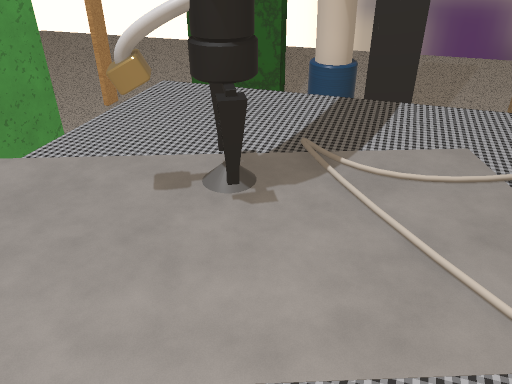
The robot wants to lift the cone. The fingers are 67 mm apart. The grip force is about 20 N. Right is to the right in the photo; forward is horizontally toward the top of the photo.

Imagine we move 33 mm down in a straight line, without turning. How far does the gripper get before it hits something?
About 18 mm
